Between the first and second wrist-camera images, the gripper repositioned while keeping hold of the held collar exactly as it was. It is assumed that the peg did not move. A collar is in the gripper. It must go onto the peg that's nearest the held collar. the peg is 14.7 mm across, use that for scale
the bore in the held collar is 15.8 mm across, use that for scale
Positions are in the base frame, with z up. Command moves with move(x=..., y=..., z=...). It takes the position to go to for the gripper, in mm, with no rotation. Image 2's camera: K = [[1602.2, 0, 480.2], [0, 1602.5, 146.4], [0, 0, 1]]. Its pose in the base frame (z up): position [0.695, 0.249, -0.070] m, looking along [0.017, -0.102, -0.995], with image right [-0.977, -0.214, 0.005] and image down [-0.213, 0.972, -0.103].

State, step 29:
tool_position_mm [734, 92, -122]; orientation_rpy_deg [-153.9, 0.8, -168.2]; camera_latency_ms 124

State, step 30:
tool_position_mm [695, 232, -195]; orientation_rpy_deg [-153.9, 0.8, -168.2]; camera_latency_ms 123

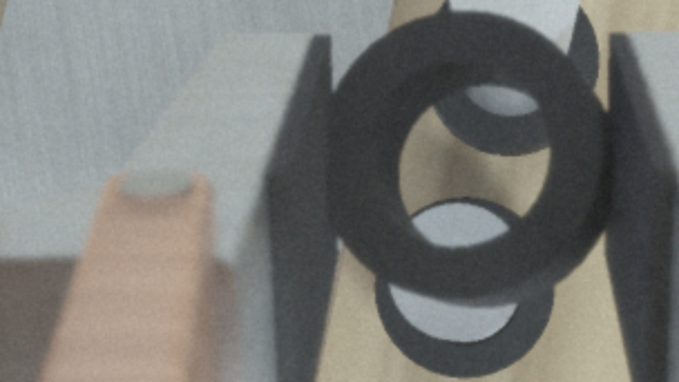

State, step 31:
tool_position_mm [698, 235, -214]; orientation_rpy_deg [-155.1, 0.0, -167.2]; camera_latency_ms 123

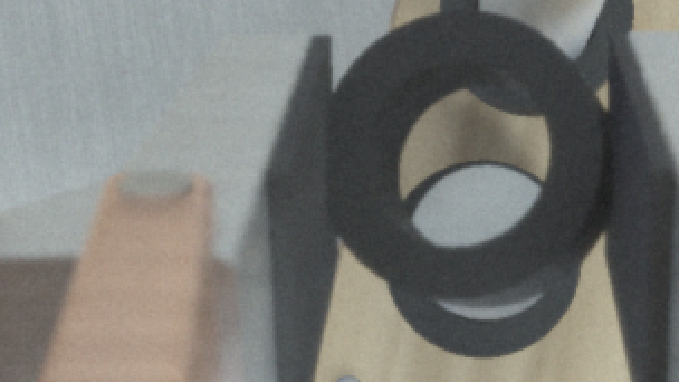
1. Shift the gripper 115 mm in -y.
move(x=698, y=120, z=-214)
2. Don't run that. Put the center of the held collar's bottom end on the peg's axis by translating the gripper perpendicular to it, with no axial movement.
move(x=696, y=241, z=-214)
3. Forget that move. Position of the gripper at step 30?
[695, 232, -195]
